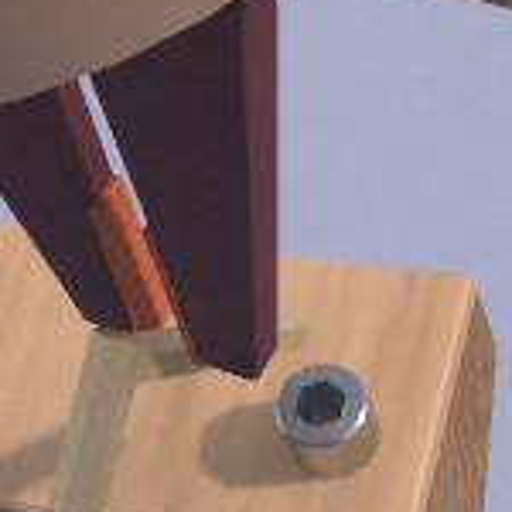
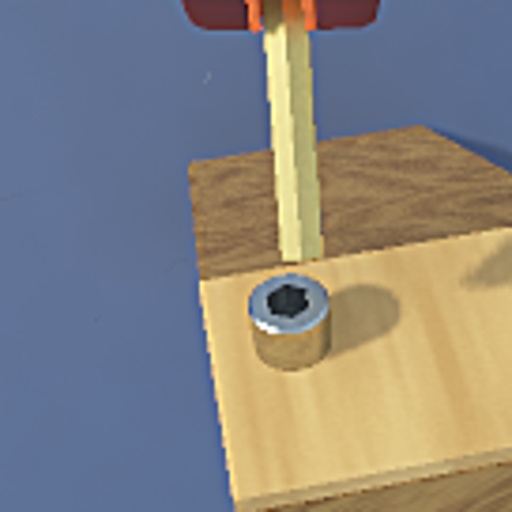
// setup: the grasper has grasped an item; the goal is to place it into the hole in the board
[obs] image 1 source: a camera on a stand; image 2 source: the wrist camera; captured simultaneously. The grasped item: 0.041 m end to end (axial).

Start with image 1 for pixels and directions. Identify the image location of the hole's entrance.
(320,403)
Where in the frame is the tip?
(288,330)
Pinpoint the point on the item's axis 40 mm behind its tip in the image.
(105,364)
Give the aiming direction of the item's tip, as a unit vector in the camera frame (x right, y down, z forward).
[0.45, 0.11, 0.88]
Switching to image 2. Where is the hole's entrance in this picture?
(288,301)
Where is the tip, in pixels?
(303,258)
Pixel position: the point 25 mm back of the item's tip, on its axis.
(286,20)
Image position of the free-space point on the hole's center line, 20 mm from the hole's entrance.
(272,169)
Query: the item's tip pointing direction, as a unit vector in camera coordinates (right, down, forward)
[0.06, 0.97, 0.23]
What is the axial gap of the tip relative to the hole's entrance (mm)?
9.3 mm
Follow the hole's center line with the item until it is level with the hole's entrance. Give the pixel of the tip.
(309,315)
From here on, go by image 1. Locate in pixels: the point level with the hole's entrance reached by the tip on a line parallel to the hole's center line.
(308,376)
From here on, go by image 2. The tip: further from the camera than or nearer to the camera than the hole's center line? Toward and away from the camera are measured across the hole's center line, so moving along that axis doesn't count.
Nearer
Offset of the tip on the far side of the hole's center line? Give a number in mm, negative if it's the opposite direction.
-2.6
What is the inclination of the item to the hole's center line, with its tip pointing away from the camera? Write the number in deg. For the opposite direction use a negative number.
-35
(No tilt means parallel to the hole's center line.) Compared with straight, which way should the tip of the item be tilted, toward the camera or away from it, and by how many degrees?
Away from the camera, 35°
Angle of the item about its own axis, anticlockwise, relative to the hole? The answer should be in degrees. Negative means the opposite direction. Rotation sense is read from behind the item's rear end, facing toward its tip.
-12
